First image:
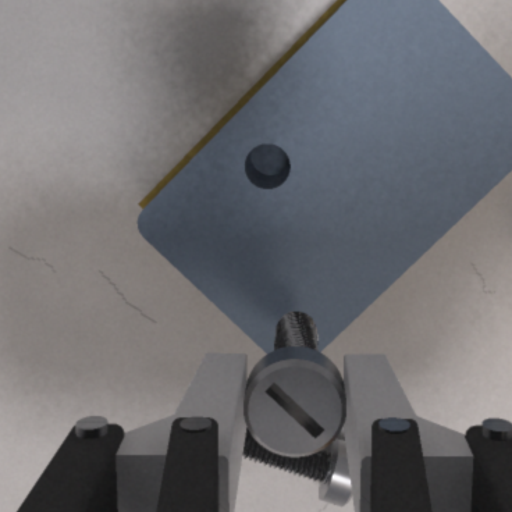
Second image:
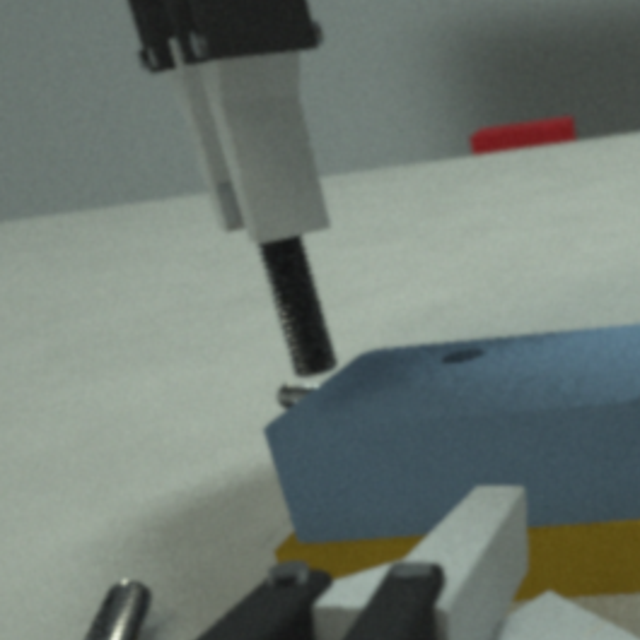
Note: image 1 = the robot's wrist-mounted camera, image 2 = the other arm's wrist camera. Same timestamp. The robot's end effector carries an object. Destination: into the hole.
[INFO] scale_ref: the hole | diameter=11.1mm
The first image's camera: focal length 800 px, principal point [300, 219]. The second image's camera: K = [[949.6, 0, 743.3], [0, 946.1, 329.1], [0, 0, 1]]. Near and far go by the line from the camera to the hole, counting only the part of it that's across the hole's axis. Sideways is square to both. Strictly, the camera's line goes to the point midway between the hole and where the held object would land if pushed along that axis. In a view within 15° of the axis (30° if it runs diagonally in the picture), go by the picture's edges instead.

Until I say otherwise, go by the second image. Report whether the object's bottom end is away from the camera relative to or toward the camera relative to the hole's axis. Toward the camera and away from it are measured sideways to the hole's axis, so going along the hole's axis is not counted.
Toward
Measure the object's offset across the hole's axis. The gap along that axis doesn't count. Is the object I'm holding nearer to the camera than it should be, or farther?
It's nearer than it should be.
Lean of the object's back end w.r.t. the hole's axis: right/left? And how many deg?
0 deg
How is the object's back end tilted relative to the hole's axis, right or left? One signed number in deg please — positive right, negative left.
0
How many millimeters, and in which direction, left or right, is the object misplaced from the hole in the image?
33.9 mm, left
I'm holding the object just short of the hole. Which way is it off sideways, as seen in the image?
Left.
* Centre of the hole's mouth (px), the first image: [267, 166]
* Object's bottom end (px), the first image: [296, 330]
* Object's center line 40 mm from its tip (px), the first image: [295, 398]
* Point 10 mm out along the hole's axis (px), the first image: [265, 171]
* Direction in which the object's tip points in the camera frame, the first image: [0.00, -0.19, 0.98]
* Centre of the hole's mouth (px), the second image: [463, 356]
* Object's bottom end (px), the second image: [316, 370]
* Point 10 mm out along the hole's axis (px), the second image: [454, 320]
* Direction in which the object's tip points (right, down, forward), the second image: [0.13, 0.94, 0.31]
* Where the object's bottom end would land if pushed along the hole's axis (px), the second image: [328, 410]
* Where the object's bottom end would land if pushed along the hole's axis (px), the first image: [296, 316]
